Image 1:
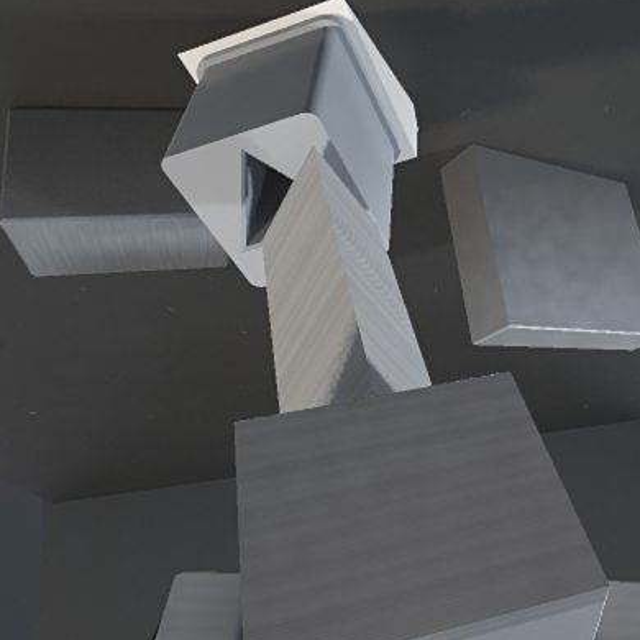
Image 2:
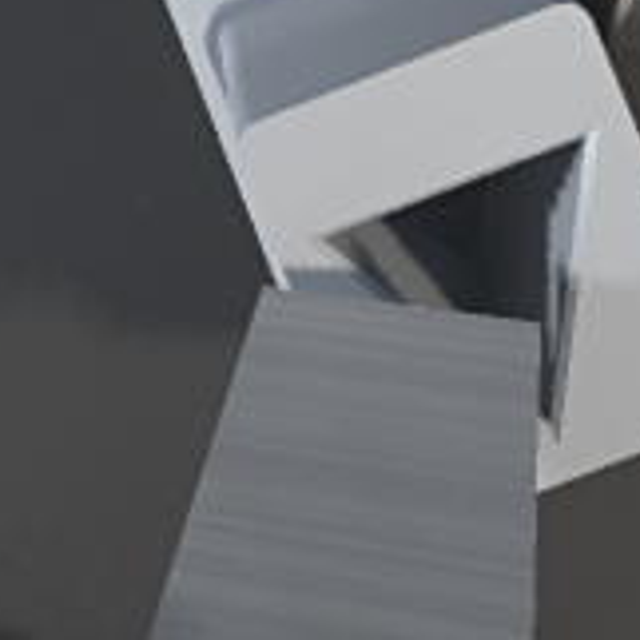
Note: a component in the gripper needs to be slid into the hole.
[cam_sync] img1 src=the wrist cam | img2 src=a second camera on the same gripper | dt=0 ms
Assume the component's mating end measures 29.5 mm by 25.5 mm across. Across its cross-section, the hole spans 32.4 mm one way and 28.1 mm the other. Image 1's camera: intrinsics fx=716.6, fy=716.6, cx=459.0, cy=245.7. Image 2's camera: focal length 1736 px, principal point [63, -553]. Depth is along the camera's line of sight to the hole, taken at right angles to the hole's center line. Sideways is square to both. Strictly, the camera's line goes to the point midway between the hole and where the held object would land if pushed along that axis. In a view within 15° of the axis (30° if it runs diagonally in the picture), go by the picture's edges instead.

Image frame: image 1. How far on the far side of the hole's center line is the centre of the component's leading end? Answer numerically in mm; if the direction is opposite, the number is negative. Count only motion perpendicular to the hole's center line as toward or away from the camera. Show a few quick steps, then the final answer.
Image 1: leading end at [318, 206], hole at [281, 208]
Image 2: leading end at [399, 381], hole at [487, 269]
Let g be the gap along the axis, d the offset away from image 1's camera, and s the offset to the right in image 1
s ≈ 8.9 mm
In image 1 it looks -2.7 mm out along the axis: 0.65 g + 0.76 d - 0.03 s = -2.7
In image 2 it looks 5.9 mm out along the axis: 0.4 g - 0.7 d - 0.6 s = 5.9
Solving: g = 9.0 mm, d = -10.9 mm
Final answer: -10.9
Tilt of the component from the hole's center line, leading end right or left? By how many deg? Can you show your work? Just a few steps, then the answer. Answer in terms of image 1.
Leading end at [318, 206]
50 mm back along its center line: [350, 342]
If it were straight, that would be at [290, 367]
The difference has a component of 51.8 px right
At about 5.18 px/mm, that's 51.8 / 5.18 = 10.0 mm
Its tail end leans asin(10.0 / 50) = 12° that way, so its leading end points left
Final answer: 12° left
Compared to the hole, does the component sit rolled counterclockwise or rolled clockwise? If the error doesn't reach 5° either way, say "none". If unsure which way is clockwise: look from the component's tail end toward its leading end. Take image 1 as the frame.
Clockwise
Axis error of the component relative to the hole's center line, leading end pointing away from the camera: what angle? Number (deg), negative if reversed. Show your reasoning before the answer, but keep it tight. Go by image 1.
Leading end at [318, 206]
50 mm back along its center line: [350, 342]
If it were straight, that would be at [290, 367]
The difference has a component of 27.3 px towards the camera
At about 3.27 px/mm, that's 27.3 / 3.27 = 8.3 mm
Its tail end leans asin(8.3 / 50) = 10° that way, so its leading end points away from the camera
Final answer: 10
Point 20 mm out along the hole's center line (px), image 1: [269, 260]
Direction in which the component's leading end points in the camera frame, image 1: [-0.27, -0.57, 0.77]
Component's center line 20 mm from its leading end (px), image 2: [380, 497]
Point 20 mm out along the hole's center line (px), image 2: [526, 348]
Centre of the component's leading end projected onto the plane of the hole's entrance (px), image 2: [387, 344]
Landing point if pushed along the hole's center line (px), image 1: [322, 184]
